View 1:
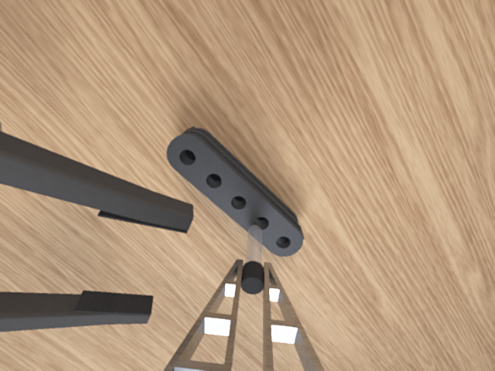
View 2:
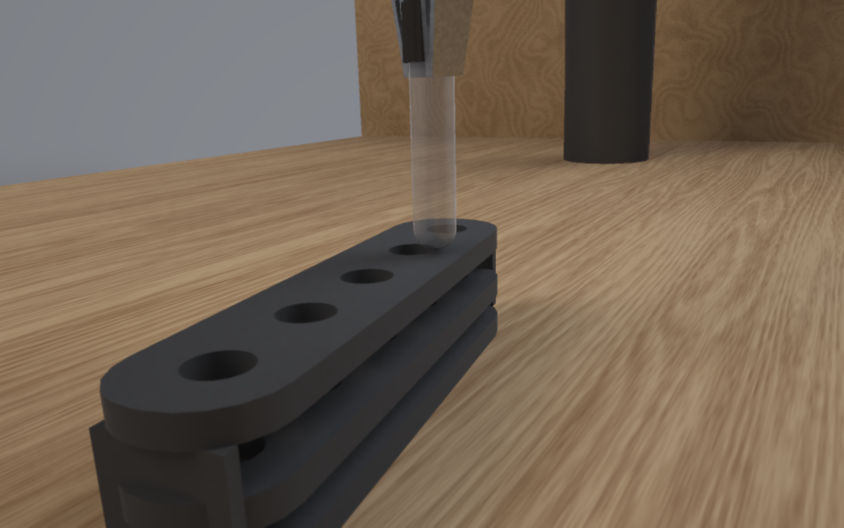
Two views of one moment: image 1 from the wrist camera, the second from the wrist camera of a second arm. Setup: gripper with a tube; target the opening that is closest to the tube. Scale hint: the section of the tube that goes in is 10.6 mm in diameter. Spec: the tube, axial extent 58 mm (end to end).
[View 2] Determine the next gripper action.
Shift the tube 6 mm left and 3 mm farther from the camera. Then guide it straight in.
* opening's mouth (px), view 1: (261, 223)
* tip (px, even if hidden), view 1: (255, 228)
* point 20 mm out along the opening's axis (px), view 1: (261, 238)
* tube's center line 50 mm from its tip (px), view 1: (252, 275)
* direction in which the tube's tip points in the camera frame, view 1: [0.07, -0.39, 0.92]
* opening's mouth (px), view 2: (412, 249)
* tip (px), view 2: (435, 249)
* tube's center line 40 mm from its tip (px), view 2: (431, 82)
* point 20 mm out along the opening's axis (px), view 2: (409, 170)
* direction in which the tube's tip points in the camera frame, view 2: [0.03, 0.97, 0.25]
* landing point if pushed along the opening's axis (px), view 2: (435, 251)
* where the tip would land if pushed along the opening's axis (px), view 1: (255, 227)
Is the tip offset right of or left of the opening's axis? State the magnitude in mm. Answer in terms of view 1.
left, 5 mm
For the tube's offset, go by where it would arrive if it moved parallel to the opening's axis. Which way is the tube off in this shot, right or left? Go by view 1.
It's off to the left.
